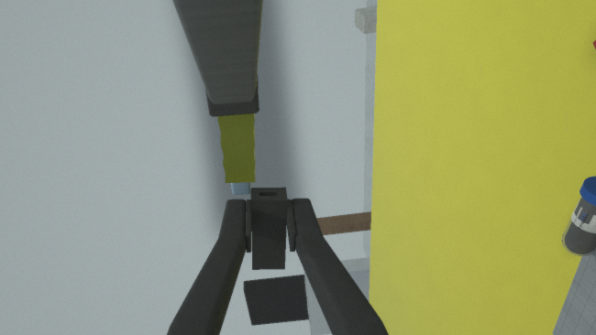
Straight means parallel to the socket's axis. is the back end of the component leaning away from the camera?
no

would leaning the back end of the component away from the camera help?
yes

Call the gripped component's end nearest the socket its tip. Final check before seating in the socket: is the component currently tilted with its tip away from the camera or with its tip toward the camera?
It is tilted with its tip 21.2° away from the camera.

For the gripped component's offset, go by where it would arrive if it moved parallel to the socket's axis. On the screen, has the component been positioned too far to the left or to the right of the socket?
It has been positioned too far to the left.
